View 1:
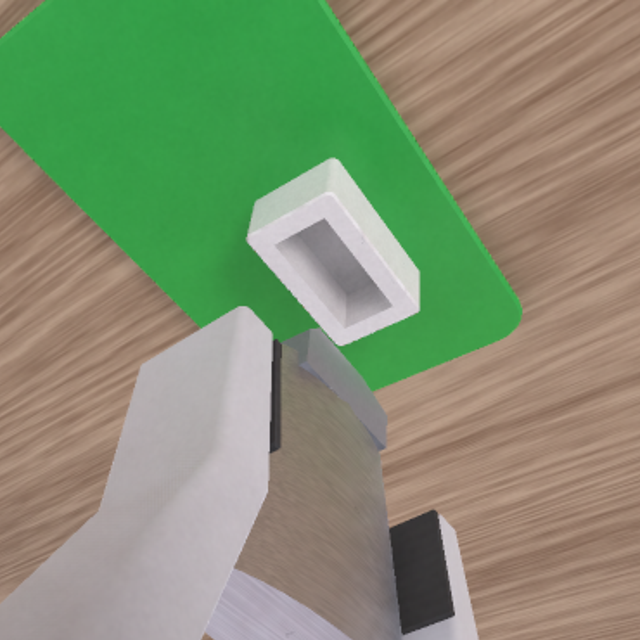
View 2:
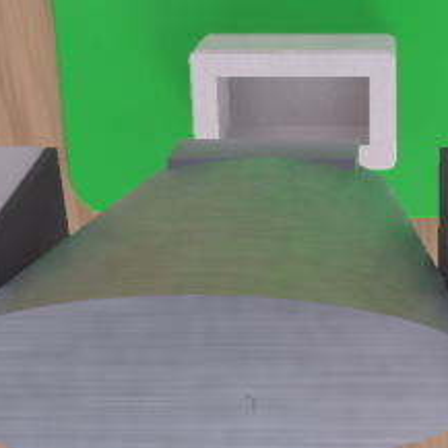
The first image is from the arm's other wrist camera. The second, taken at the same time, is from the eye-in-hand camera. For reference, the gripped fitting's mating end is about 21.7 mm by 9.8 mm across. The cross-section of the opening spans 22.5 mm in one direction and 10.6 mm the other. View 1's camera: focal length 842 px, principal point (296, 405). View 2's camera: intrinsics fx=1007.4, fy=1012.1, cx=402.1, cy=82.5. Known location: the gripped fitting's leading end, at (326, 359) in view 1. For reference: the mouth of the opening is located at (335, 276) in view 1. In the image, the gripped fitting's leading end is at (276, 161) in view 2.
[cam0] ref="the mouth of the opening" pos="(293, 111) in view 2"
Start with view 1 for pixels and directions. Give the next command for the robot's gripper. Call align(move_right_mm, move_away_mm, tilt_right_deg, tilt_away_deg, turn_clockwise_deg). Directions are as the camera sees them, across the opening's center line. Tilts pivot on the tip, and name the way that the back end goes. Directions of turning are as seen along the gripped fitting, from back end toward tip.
align(0.0, 0.0, 0, 0, 0)
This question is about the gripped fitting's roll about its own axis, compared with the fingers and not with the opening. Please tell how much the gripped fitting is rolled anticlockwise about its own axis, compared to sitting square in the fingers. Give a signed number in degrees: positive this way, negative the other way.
0
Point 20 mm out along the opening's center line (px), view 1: (327, 354)
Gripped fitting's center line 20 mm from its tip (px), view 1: (317, 454)
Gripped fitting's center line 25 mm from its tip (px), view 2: (247, 244)
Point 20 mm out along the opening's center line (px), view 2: (277, 157)
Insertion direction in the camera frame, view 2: [0.00, -0.27, 0.96]
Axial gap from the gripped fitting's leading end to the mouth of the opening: 21.2 mm
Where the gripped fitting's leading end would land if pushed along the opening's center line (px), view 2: (293, 111)
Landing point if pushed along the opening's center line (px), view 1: (335, 276)
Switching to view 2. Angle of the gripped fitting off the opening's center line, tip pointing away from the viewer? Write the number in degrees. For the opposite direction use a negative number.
0
